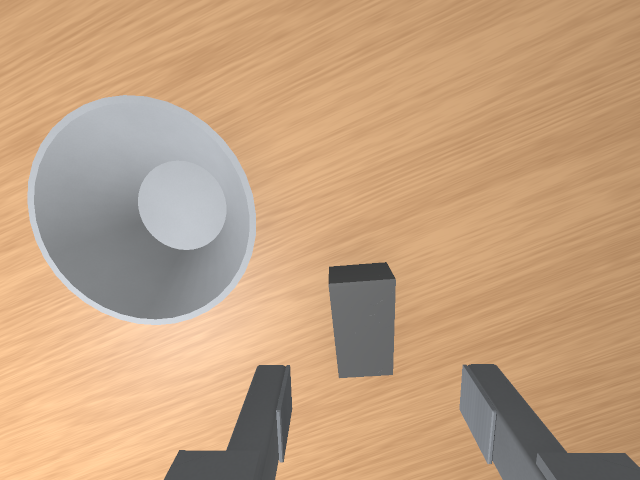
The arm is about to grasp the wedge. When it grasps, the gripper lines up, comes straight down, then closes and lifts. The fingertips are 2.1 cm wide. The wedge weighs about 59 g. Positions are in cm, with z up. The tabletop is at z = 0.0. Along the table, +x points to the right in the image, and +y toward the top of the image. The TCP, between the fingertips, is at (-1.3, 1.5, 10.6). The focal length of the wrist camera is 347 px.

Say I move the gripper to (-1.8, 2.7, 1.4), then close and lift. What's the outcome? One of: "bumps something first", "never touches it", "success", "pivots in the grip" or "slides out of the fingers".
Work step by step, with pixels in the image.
Open fingertips: (299, 282) and (403, 280)
Their height above the table: 1.4 cm
Way in: clear.
The fingers overlap it by 2.1 cm from their tips.
Width at the pads: 4.0 cm
Once gripped, the pads press on it head-on.
Weight: about 59 g
Center of mass: (362, 312), 2.5 cm horizontally from the middle of where it's gripped
The pads can hold that.
Answer: success

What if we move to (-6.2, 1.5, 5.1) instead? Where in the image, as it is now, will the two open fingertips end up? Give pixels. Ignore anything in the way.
(216, 323) and (336, 322)

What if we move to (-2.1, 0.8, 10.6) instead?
(271, 401) and (438, 402)

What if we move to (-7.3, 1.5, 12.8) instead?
(114, 422) and (307, 423)

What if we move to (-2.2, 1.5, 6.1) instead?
(285, 332) and (413, 332)

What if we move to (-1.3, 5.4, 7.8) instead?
(296, 273) and (445, 271)

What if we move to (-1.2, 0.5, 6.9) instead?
(302, 358) and (435, 357)

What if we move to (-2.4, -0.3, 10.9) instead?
(265, 429) and (432, 430)
